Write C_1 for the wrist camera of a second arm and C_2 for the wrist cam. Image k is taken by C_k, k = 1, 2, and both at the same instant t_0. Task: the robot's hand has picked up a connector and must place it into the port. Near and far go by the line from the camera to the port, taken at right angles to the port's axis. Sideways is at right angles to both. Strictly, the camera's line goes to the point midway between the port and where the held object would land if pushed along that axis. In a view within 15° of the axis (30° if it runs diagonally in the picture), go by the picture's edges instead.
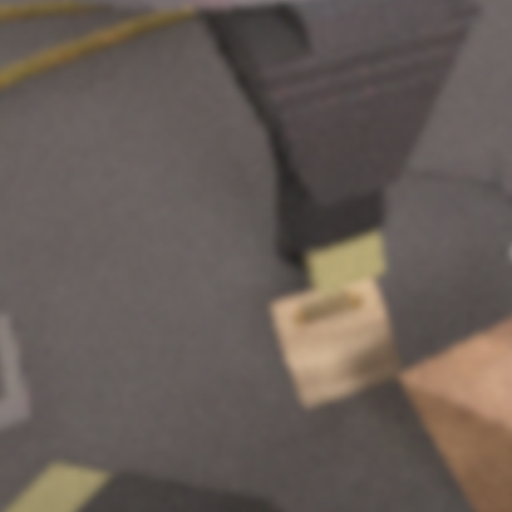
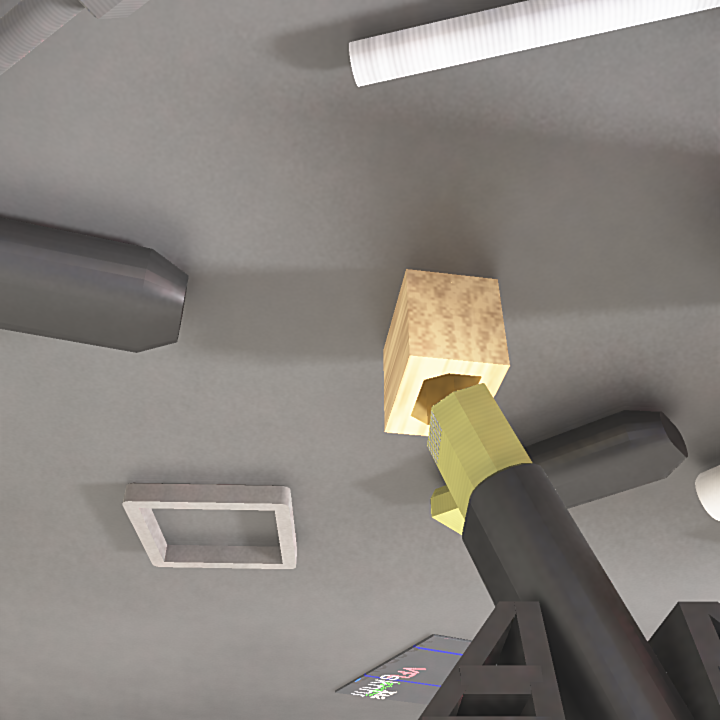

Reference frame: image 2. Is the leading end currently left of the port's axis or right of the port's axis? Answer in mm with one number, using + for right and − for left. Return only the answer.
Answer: 1.3
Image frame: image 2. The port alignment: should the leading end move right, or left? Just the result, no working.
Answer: Left
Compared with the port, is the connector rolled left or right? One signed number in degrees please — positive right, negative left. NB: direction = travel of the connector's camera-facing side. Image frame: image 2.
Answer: -9
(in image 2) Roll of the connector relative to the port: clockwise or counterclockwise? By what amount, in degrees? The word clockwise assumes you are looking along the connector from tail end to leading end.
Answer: Counterclockwise, 9°
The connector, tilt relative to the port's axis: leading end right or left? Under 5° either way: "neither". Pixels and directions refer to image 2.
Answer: Left
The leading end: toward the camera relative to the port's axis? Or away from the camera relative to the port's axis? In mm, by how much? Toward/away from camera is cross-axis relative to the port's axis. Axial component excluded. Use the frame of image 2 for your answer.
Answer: Toward, 5.4 mm
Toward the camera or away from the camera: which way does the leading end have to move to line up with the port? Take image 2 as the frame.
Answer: Away
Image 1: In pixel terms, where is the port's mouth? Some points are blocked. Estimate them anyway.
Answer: (327, 307)
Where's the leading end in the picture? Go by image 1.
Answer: (345, 271)
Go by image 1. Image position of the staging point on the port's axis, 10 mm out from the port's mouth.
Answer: (314, 268)
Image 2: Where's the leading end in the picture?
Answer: (453, 418)
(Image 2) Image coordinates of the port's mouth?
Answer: (443, 400)
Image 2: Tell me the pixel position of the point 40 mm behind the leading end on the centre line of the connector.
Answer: (599, 685)
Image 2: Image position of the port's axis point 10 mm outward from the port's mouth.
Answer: (447, 455)
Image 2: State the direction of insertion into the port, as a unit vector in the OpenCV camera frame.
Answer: [0.01, -0.79, 0.61]
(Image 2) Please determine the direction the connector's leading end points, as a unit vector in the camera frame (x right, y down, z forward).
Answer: [-0.34, -0.72, 0.60]
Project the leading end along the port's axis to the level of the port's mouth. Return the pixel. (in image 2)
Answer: (450, 380)
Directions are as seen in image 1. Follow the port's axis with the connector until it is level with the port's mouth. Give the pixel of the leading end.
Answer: (353, 298)
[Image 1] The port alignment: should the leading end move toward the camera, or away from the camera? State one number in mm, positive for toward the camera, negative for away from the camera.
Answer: 0.3
